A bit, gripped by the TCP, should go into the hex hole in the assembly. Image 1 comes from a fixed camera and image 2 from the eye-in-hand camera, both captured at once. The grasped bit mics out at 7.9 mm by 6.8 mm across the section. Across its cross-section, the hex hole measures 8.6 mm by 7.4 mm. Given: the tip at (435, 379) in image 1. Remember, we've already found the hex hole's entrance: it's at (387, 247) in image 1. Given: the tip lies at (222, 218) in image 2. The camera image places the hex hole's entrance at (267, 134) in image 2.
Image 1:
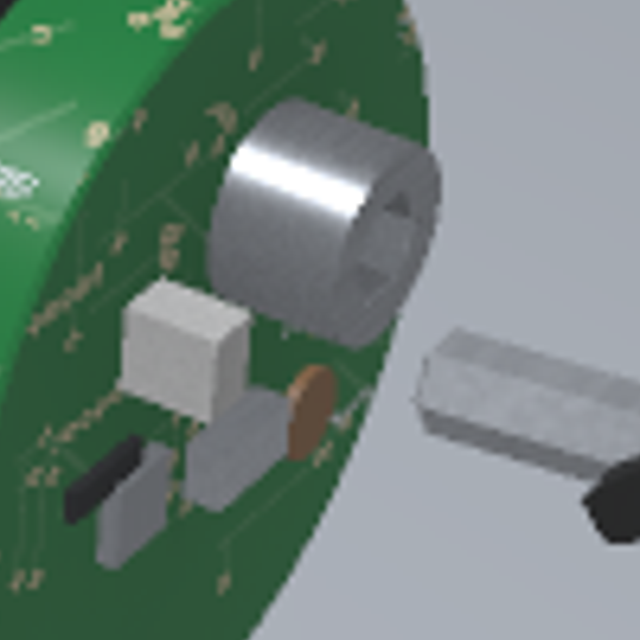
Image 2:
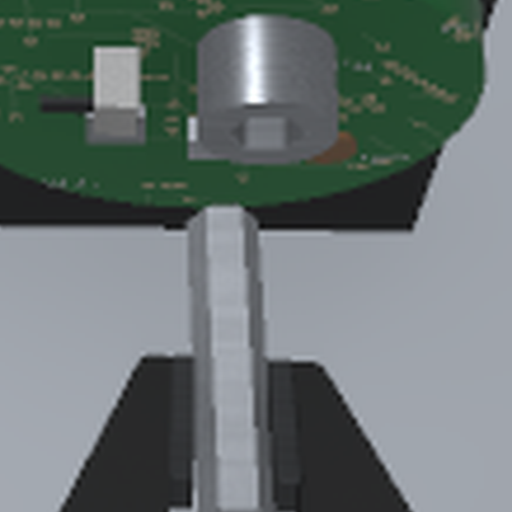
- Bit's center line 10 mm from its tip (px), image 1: (560, 416)
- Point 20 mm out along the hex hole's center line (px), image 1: (630, 339)
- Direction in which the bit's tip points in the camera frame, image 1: [-0.85, -0.28, 0.44]
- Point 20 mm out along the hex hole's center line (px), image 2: (271, 306)
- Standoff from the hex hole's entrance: 7.4 mm
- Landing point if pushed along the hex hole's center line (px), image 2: (221, 157)
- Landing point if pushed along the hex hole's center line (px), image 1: (346, 344)

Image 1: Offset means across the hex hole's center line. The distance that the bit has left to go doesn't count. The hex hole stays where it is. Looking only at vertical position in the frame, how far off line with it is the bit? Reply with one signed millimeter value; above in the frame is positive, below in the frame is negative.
-7.6 mm

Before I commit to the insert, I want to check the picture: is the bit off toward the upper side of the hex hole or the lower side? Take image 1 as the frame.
It's off toward the lower side in the picture.

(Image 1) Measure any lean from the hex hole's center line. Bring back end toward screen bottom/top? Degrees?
Toward screen bottom, 4°

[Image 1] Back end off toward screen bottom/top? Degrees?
Toward screen top, 4°
